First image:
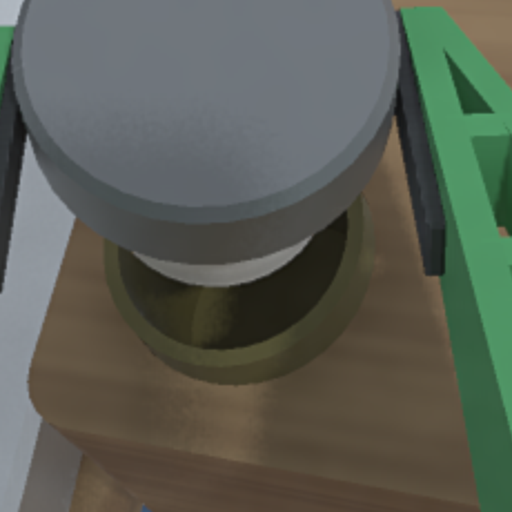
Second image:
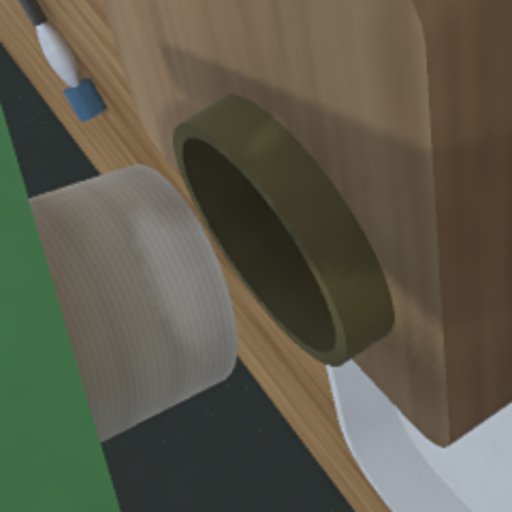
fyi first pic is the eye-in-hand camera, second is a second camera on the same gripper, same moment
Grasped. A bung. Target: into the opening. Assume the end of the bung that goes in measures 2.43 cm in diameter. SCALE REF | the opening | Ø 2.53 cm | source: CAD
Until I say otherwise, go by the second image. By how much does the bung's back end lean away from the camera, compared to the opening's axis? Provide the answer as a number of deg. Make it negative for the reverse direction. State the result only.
-10
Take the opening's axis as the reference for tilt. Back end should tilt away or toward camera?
away
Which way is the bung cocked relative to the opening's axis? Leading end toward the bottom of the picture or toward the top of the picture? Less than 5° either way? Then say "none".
Down
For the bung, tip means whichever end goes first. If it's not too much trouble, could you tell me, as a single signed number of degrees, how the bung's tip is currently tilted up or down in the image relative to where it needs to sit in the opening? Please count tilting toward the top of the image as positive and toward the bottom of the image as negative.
-10°
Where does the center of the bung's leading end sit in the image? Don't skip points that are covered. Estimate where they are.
(174, 272)
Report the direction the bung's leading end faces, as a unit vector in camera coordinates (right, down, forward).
[0.90, -0.32, 0.29]
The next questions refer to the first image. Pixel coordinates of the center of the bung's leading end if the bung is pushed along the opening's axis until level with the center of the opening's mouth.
(238, 211)
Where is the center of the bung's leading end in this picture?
(216, 177)
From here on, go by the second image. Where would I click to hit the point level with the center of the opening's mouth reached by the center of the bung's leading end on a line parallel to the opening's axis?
(241, 228)
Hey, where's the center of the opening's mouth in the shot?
(255, 245)
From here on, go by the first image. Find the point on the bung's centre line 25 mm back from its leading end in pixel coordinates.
(206, 52)
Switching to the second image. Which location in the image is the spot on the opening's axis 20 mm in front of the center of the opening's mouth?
(89, 353)
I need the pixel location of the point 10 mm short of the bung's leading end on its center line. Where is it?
(86, 308)
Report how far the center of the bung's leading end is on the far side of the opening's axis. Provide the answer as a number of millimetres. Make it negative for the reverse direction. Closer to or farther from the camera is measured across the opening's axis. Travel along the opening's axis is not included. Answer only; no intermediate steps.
1.0
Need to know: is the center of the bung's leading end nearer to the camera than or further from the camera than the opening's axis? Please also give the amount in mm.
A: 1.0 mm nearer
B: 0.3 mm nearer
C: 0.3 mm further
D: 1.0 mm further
D
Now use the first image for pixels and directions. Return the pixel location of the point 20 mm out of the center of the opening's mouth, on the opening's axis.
(173, 145)
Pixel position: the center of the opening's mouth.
(230, 231)
